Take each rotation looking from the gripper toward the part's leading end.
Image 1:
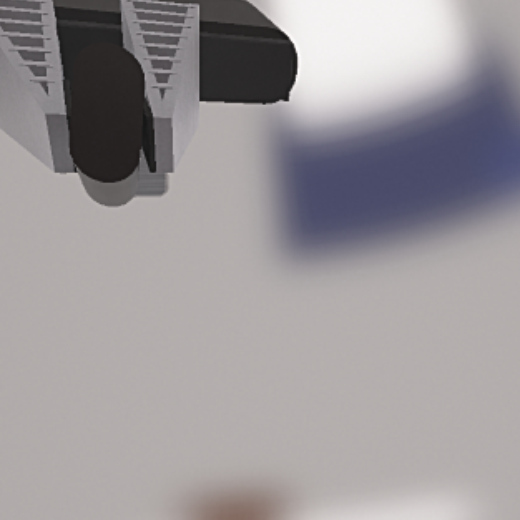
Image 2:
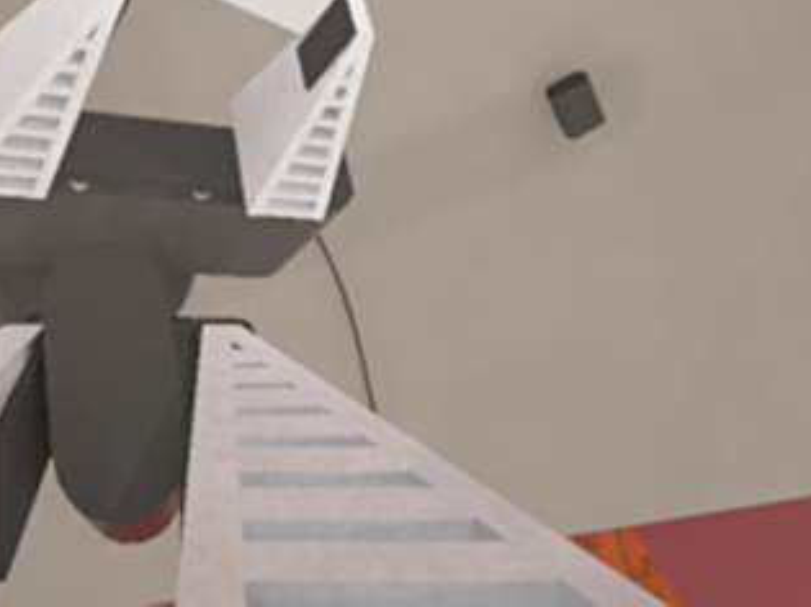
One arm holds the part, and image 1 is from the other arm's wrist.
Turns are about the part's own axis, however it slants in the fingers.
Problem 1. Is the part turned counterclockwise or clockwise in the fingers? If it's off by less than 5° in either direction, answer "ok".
counterclockwise

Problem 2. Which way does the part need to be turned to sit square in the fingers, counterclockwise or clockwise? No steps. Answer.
clockwise
